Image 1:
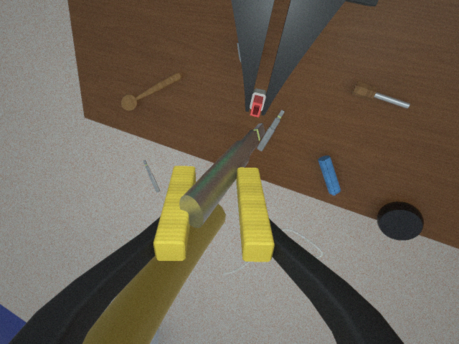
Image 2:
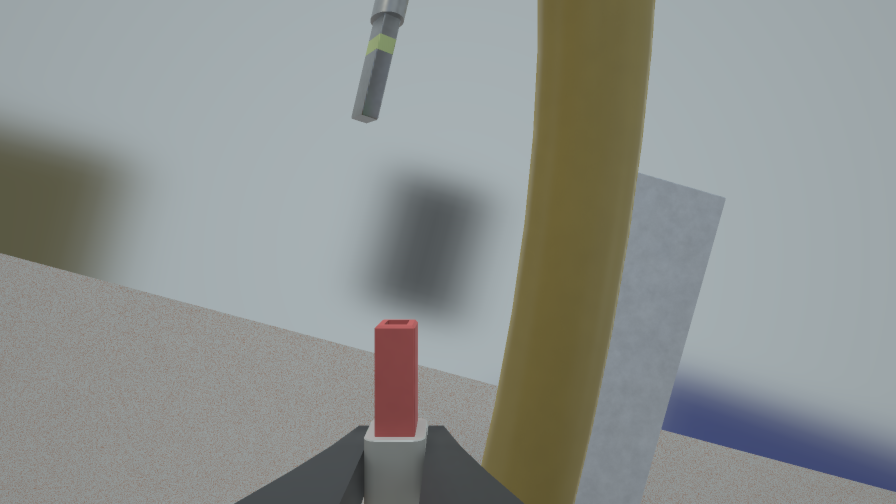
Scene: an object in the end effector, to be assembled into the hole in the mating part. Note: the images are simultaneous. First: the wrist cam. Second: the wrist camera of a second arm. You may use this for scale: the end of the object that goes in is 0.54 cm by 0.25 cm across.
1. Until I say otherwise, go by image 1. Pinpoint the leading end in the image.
(261, 128)

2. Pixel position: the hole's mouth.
(256, 110)

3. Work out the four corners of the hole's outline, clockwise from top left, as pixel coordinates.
(254, 104), (259, 105), (257, 115), (252, 114)

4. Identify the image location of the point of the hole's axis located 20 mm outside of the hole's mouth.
(253, 122)

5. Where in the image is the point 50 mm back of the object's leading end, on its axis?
(224, 172)

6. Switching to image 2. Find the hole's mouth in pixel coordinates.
(397, 322)

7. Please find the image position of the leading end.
(364, 119)

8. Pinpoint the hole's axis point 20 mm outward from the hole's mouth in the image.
(397, 188)

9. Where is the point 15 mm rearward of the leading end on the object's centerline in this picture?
(387, 19)

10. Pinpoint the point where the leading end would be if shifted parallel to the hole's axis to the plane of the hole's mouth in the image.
(363, 323)

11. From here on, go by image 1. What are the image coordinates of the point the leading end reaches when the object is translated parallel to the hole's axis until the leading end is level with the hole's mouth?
(264, 109)

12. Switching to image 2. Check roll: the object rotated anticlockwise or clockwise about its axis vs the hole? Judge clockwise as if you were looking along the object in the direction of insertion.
anticlockwise

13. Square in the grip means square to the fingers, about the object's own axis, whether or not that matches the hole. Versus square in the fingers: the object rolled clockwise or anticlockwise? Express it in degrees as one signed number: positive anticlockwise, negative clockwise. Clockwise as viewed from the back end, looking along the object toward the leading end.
18

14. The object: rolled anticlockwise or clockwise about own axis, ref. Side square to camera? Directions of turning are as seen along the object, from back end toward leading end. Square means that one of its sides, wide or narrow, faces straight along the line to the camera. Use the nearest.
anticlockwise

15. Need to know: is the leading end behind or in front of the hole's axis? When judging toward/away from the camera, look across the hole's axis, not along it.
in front

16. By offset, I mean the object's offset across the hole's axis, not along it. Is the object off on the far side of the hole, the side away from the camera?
No

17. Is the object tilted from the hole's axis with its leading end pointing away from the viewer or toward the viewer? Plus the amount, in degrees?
away, 2°

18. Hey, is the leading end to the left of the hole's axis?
yes

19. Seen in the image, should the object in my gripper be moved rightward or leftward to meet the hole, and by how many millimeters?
Rightward, 4.9 mm

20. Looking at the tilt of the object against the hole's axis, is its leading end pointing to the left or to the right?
left

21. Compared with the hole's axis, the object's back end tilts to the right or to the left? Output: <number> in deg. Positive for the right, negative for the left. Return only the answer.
13
